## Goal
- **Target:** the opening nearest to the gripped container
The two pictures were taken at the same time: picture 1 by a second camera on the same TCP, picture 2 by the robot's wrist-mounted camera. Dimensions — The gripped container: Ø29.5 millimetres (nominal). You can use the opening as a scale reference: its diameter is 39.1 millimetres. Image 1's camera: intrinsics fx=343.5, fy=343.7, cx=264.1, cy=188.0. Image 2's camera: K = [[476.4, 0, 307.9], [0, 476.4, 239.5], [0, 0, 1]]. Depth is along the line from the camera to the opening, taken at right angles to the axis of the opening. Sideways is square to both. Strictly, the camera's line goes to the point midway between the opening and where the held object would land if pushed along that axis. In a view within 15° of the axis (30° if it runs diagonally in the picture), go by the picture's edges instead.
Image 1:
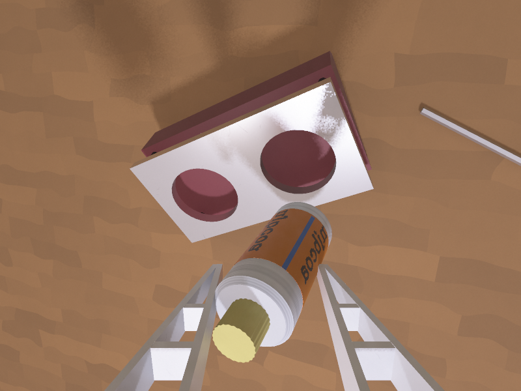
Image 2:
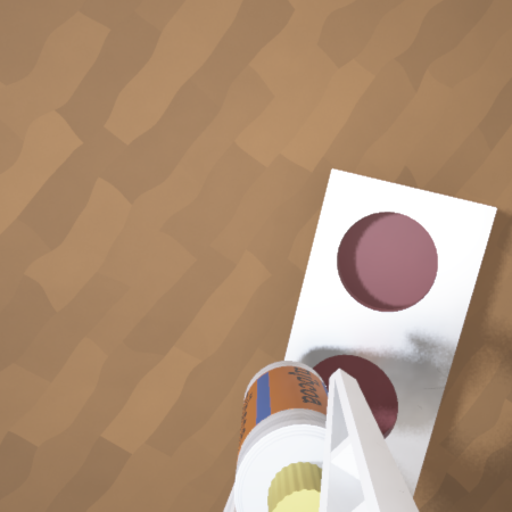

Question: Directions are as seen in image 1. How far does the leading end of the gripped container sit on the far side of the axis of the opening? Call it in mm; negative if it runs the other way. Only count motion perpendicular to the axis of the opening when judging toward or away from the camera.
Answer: 20
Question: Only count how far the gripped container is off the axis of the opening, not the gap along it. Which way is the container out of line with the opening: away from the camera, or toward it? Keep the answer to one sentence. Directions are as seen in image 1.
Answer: It is out of line away from the camera.
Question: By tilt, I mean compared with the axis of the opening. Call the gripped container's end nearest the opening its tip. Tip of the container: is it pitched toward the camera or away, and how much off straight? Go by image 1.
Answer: Away, 13°
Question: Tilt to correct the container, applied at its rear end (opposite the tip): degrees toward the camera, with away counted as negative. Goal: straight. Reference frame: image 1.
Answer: -13°
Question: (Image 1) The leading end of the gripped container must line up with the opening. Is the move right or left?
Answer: left
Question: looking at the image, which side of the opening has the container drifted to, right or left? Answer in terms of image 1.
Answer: right
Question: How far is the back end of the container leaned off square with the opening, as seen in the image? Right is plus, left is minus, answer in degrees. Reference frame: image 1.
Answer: -15°
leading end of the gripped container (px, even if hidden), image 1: [302, 227]
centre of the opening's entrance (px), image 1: [297, 164]
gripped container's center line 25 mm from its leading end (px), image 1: [286, 255]
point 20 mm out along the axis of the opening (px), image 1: [295, 187]
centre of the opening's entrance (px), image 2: [348, 403]
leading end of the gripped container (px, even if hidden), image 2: [286, 401]
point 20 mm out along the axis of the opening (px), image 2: [339, 424]
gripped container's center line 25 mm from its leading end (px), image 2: [290, 428]
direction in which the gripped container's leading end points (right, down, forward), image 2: [-0.10, 0.00, 1.00]
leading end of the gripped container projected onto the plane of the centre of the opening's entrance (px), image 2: [304, 376]
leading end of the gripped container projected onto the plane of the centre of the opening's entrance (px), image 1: [304, 194]
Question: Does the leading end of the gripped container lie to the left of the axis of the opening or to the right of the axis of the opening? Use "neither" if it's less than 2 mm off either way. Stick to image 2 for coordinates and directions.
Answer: left
